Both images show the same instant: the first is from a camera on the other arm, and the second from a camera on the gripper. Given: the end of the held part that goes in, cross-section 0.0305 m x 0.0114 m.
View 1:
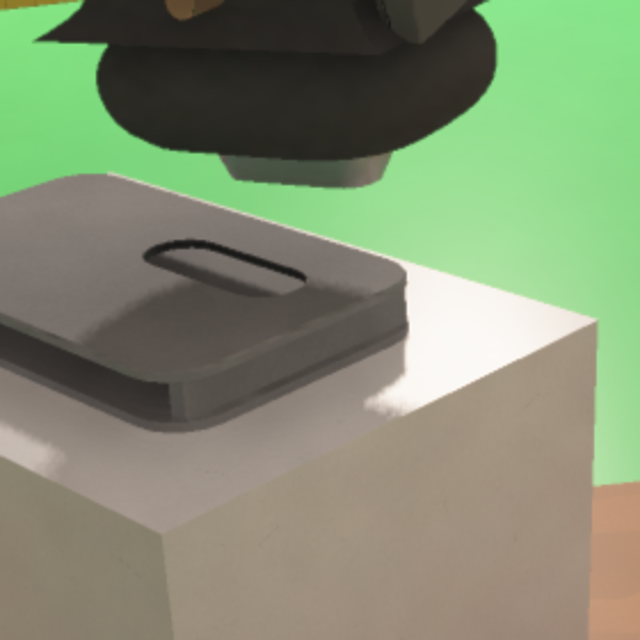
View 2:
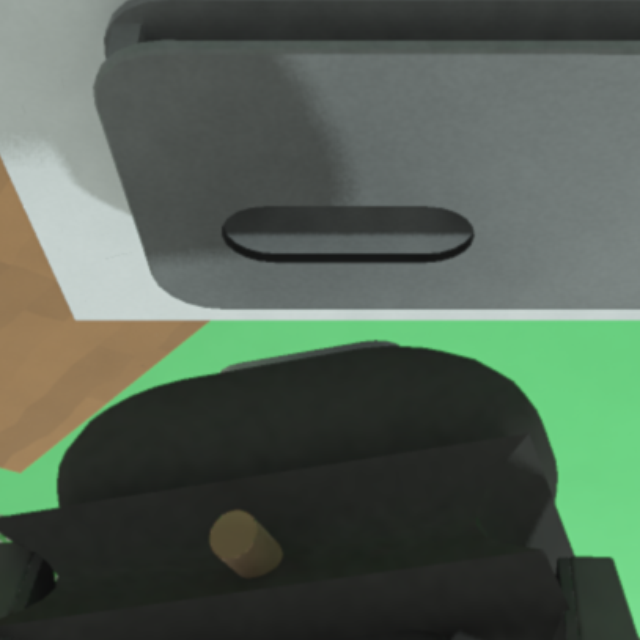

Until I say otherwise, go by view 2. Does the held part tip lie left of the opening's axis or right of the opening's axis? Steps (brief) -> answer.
Leading end at (312, 369), opening at (348, 235)
Gap along the axis ≈ 11.3 mm
Pushed straight in, it lands at (317, 294)
Its miss has a component of 28.3 px left
Scale that way ≈ 7.73 px/mm
Offset = 28.3 / 7.73 = 3.7 mm
So: left
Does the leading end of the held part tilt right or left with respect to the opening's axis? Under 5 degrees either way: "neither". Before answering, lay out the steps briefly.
Leading end at (312, 369)
30 mm back along its center line: (314, 604)
If it were straight, that would be at (299, 605)
The difference has a component of 14.7 px right
At about 8.87 px/mm, that's 14.7 / 8.87 = 1.7 mm
Its tail end leans asin(1.7 / 30) = 3° that way, so its leading end points left
So: neither
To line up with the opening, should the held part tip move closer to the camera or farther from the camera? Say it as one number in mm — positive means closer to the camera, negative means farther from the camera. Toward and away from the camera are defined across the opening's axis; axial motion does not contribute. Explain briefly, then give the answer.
View 2: leading end at (312, 369), opening at (348, 235)
View 1: leading end at (305, 175), opening at (222, 267)
Let g be the gap along the axis, d the offset away from view 2's camera, and s the offset to the right in view 2
s ≈ -3.7 mm
In view 2 it looks 17.3 mm out along the axis: 0.82 g + 0.57 d + 0.01 s = 17.3
In view 1 it looks 13.7 mm across the axis (right is positive): 0.82 d - 0.58 s = 13.7
Solving: g = 11.3 mm, d = 14.1 mm
So: 14.1
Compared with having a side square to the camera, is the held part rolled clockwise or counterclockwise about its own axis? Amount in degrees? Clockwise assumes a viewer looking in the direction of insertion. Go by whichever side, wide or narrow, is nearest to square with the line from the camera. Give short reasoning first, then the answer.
Across its leading end, its midline runs from (220, 384) to (407, 352)
Square to the camera, that would run from (213, 371) to (410, 367)
So it's rolled about 18° counterclockwise
So: counterclockwise, 18 degrees
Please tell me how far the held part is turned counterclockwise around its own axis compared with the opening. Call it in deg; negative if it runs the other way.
14
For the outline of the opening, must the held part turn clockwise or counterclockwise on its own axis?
clockwise
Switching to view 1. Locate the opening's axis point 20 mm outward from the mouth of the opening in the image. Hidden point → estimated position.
(210, 135)
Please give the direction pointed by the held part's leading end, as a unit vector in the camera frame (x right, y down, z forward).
[0.10, 0.85, 0.52]
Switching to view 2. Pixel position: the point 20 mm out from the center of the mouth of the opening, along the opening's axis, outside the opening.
(342, 379)
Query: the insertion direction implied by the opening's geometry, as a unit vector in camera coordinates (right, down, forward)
[0.00, -0.80, 0.59]
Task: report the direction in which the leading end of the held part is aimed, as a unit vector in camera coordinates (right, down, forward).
[-0.06, -0.80, 0.60]
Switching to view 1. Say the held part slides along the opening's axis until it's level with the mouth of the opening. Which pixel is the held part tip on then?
(310, 247)
